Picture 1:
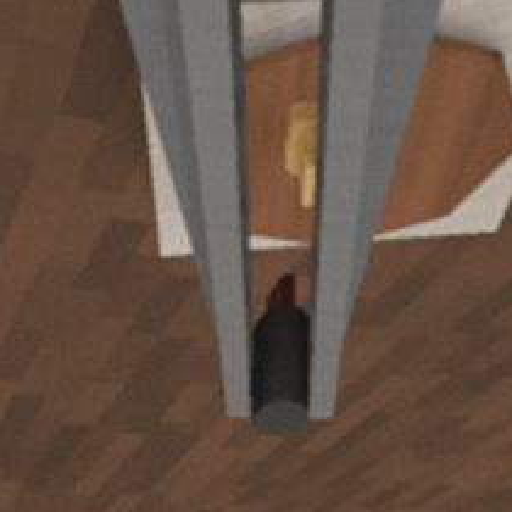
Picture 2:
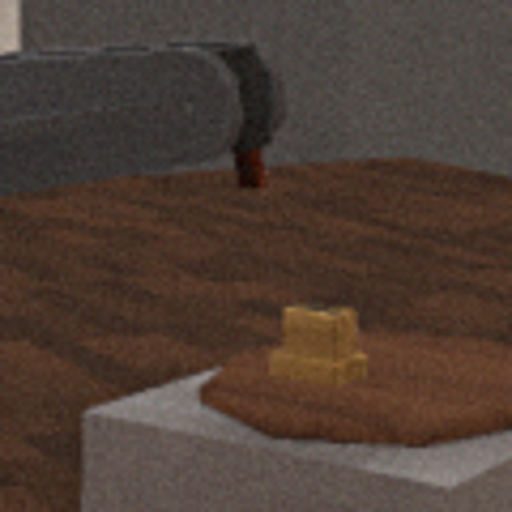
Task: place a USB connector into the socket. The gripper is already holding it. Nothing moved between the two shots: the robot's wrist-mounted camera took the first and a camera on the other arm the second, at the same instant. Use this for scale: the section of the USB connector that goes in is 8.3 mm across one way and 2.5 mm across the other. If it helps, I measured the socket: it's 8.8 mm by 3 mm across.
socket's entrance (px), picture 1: (322, 187)
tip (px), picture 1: (280, 286)
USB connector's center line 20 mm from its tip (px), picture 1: (280, 392)
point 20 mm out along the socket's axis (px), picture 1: (335, 290)
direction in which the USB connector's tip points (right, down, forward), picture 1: [0.01, -0.92, 0.40]
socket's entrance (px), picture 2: (320, 309)
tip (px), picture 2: (253, 187)
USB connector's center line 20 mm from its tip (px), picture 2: (233, 74)
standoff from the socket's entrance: 22.4 mm
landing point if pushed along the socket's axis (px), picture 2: (251, 314)
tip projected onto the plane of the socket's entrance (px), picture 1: (266, 166)
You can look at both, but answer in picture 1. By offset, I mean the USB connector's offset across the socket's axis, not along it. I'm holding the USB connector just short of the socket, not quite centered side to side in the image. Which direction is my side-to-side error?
Leftward.
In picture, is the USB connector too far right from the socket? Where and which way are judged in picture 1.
No
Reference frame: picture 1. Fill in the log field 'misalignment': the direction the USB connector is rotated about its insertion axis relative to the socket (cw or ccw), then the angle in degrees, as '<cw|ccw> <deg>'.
cw 23
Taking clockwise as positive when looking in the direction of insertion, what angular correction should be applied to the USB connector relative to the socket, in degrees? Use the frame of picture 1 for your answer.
-23°
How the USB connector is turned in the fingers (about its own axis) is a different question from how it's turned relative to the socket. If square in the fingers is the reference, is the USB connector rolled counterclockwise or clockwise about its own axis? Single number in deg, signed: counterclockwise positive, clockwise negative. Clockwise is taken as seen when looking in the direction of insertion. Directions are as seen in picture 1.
-25
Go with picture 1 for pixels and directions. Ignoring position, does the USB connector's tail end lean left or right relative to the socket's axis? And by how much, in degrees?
left, 5 degrees
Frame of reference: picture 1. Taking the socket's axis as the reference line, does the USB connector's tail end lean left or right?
left
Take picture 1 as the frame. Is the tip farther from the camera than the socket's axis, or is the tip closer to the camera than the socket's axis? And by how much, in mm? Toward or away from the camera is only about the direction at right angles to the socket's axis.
closer, 8.6 mm
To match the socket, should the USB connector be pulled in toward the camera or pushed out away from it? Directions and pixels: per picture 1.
Pushed out
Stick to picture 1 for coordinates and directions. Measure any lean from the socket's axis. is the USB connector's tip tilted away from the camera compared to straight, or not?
yes
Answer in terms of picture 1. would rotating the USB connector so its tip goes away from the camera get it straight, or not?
no
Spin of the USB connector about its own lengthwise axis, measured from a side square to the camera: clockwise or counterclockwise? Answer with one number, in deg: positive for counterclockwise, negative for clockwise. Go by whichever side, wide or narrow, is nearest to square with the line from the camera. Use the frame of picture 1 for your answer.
-25
